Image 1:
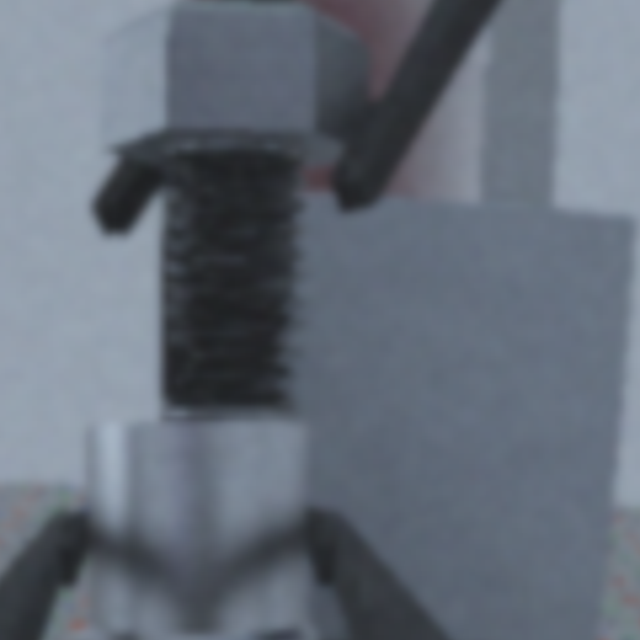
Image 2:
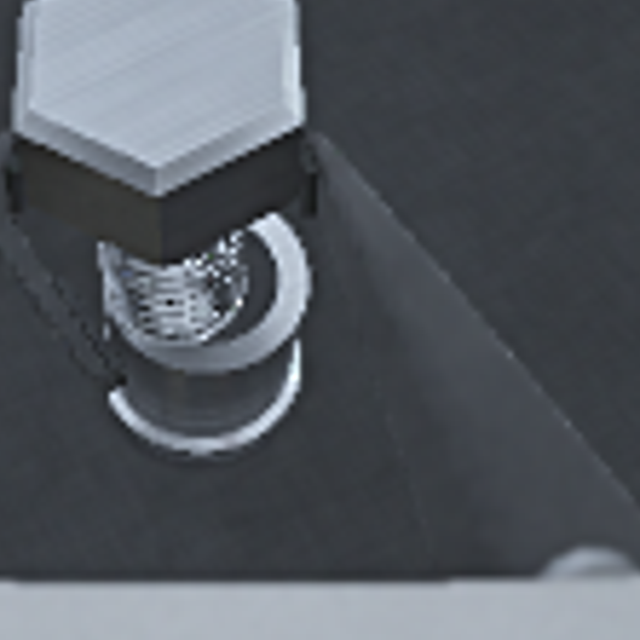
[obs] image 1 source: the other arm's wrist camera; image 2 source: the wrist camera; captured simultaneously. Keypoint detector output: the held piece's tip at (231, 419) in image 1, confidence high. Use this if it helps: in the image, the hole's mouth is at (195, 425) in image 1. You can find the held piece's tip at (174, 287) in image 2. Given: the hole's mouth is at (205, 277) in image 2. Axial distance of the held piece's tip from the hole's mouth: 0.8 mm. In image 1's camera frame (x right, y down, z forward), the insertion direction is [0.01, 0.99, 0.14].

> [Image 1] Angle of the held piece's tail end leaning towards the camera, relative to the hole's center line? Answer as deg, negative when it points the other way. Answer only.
4
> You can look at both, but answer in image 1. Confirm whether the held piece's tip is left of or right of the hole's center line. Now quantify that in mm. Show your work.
Leading end at (231, 419), hole at (195, 425)
Gap along the axis ≈ 0.8 mm
Pushed straight in, it lands at (231, 424)
Its miss has a component of 35.8 px right
Scale that way ≈ 7.49 px/mm
Offset = 35.8 / 7.49 = 4.8 mm
=> 4.8 mm right
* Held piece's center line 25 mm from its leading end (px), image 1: (234, 233)
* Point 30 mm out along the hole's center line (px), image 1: (194, 205)
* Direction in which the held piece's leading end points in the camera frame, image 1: [-0.01, 0.98, 0.20]
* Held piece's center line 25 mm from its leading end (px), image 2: (167, 190)
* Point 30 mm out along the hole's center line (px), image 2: (213, 167)
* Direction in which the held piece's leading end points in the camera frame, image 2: [0.04, 0.49, 0.87]
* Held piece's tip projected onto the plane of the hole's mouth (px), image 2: (174, 289)
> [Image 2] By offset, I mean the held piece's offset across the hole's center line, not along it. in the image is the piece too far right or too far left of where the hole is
too far left
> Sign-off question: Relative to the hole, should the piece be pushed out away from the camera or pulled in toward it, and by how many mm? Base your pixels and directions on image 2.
Out away from the camera, 2.1 mm
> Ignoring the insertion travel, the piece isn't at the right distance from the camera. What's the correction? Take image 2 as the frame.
Move it farther from the camera.
